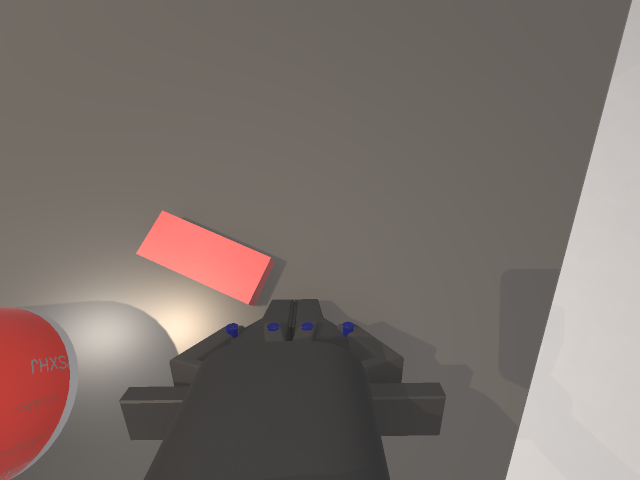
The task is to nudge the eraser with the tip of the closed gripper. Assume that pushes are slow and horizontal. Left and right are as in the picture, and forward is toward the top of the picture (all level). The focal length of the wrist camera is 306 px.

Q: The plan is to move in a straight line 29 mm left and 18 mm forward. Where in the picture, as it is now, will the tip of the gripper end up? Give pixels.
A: (234, 278)

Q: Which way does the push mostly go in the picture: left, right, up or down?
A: left

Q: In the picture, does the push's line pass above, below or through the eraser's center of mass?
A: Through it

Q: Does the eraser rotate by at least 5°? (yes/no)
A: no
